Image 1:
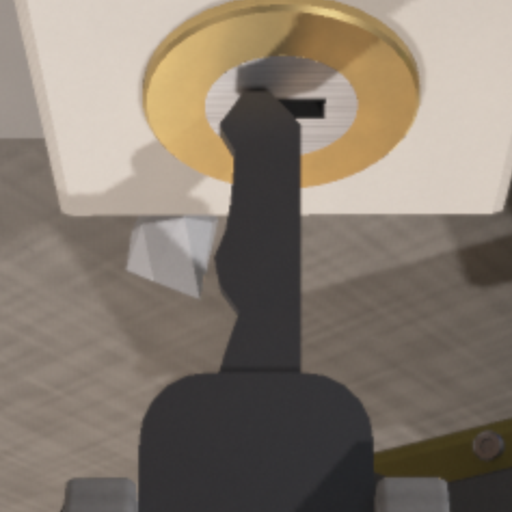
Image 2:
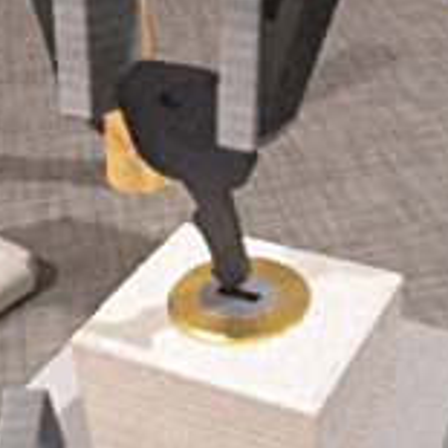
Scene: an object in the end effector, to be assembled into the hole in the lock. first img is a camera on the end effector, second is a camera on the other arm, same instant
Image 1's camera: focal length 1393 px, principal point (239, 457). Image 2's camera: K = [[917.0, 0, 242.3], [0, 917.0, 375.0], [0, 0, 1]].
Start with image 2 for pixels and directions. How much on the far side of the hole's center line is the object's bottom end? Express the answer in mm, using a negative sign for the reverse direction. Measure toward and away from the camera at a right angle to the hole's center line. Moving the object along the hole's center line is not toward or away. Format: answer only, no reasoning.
3
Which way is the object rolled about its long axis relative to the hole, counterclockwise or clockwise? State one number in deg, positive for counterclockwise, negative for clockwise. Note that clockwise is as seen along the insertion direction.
0
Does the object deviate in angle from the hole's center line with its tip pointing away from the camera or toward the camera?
away
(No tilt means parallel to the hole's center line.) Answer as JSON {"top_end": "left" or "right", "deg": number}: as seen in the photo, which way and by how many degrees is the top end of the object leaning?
{"top_end": "left", "deg": 8}
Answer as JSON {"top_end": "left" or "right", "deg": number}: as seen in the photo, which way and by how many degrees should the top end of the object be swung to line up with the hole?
{"top_end": "right", "deg": 8}
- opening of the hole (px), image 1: (281, 108)
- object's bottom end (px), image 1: (256, 97)
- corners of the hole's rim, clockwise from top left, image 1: (236, 98), (325, 97), (324, 117), (237, 118)
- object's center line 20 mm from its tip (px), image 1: (256, 317)
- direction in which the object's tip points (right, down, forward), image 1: [0.00, -0.99, 0.16]
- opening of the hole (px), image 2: (238, 294)
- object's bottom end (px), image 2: (232, 282)
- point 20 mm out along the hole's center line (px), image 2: (231, 191)
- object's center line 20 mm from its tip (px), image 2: (209, 201)
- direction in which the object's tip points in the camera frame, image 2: [0.18, 0.55, 0.81]
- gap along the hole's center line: 0 mm
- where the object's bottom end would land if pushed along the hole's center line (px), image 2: (232, 284)
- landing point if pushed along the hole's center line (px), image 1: (256, 93)
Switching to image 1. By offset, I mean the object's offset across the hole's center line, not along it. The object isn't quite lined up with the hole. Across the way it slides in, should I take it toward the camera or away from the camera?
away
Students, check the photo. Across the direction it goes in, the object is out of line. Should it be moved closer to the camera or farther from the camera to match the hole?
Farther
